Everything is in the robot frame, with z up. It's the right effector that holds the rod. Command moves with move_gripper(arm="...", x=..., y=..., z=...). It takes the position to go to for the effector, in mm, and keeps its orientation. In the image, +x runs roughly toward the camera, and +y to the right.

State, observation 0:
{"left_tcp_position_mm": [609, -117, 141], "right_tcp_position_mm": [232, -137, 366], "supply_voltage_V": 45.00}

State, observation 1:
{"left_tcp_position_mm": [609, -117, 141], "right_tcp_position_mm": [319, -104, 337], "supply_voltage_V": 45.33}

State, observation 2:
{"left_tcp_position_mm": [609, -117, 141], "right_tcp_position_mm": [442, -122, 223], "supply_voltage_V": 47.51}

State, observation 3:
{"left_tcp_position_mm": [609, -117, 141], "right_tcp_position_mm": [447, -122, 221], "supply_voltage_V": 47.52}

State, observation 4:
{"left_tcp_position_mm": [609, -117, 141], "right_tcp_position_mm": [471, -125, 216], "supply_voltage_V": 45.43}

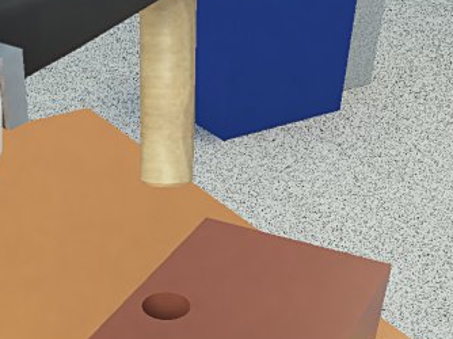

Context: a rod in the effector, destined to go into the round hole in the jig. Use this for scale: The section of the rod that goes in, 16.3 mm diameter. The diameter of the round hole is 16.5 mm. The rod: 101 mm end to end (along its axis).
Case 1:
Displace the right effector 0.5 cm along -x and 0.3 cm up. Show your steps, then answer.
Now at [471, -125, 216]
Move by [-5, 0, 3]
x: 471 - 5 = 466
y: -125 + 0 = -125
z: 216 + 3 = 219
Answer: move_gripper(arm="right", x=466, y=-125, z=219)
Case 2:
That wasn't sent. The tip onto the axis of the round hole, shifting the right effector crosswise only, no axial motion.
move_gripper(arm="right", x=475, y=-124, z=216)
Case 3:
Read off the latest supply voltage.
45.43 V
